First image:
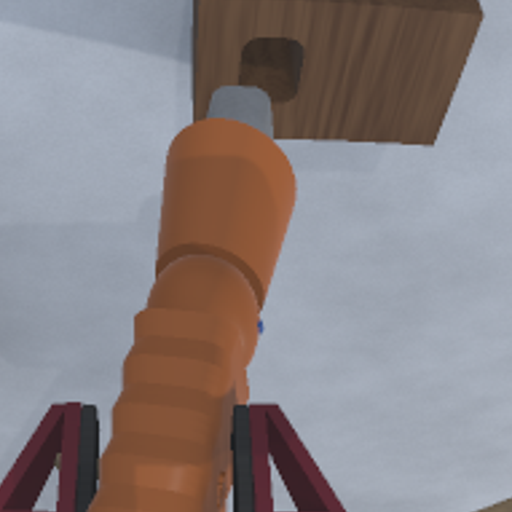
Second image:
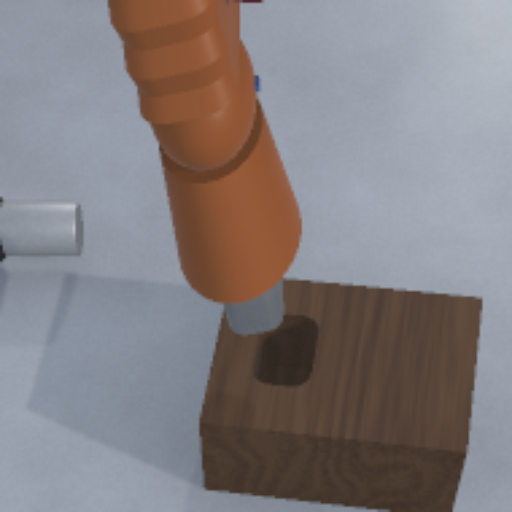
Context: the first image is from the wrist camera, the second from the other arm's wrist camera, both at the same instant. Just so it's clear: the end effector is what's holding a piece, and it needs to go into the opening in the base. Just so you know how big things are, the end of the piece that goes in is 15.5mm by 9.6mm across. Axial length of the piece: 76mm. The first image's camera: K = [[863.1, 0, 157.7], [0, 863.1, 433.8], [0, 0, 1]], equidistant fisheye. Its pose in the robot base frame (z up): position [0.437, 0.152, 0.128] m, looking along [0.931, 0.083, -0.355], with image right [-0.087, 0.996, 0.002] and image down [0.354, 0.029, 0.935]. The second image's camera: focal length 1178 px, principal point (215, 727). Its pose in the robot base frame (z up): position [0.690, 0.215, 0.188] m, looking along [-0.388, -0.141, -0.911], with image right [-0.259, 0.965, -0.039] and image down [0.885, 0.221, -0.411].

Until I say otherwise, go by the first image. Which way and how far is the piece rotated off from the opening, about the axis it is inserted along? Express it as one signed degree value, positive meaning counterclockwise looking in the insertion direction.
+9.4°
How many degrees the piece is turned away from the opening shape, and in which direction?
9.4° counterclockwise
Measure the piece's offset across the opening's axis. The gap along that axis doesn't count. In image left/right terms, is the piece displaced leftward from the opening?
Yes
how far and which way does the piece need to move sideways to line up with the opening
5.2 mm right
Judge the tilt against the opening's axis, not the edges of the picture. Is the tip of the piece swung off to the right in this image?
Yes.
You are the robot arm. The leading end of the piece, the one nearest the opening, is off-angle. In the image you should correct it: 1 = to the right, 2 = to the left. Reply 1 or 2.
2
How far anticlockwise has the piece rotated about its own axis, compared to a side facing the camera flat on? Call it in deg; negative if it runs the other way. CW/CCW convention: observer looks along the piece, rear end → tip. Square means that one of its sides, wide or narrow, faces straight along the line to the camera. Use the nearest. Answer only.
12.6
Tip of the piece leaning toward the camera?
No
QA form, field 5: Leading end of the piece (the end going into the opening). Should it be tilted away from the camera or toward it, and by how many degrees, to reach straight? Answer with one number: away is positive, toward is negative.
-2.1°
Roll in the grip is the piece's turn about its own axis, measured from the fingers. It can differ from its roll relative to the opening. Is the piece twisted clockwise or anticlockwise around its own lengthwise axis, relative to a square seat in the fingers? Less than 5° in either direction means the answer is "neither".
Anticlockwise
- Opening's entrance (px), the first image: (270, 71)
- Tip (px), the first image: (244, 117)
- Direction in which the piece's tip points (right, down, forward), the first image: [0.20, -0.91, 0.35]
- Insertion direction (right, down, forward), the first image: [0.00, -0.93, 0.35]
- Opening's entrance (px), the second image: (285, 349)
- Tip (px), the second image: (257, 301)
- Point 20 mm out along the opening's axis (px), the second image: (287, 265)
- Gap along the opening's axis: 11.0 mm
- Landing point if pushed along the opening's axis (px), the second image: (257, 346)
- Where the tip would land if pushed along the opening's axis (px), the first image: (240, 71)
